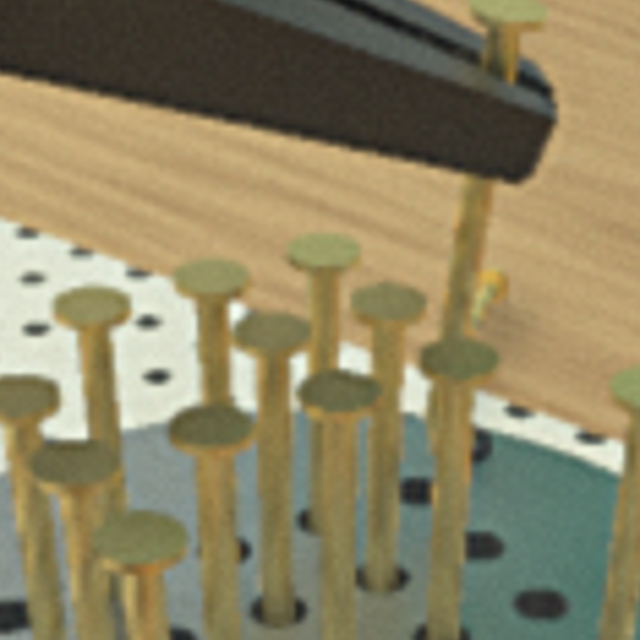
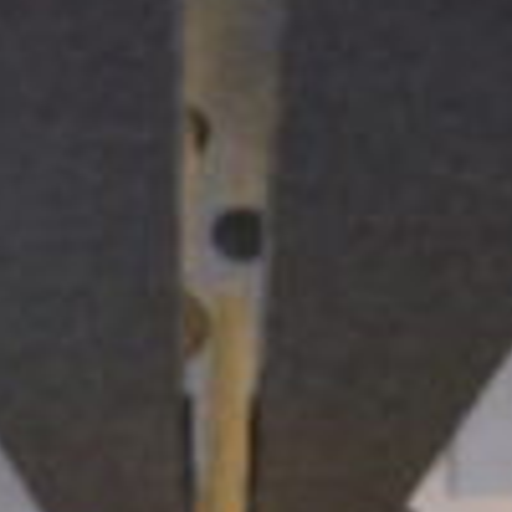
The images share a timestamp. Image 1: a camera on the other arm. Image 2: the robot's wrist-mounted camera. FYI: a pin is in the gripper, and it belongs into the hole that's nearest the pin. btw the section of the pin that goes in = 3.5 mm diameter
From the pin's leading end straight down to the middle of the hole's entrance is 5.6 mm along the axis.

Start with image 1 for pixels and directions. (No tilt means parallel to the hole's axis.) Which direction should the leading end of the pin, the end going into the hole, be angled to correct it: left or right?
right

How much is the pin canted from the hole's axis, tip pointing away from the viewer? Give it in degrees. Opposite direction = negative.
1

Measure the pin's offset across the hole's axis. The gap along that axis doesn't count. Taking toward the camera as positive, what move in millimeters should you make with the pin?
-1 mm

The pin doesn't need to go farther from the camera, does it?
Yes, it does.
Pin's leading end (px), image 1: (432, 455)
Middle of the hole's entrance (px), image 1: (418, 491)
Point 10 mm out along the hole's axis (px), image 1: (422, 415)
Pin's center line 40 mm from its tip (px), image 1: (492, 104)
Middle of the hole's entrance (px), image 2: (243, 235)
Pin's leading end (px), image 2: (231, 277)
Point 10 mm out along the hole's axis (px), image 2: (243, 291)
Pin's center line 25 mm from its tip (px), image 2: (223, 464)
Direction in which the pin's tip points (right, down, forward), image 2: [0.03, -0.78, 0.63]
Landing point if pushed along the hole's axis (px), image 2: (231, 247)
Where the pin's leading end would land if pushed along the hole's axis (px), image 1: (430, 497)

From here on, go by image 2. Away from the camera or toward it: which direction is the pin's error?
Away from the camera.

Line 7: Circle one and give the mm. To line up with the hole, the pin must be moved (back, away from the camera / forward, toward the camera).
Forward, toward the camera, 1 mm
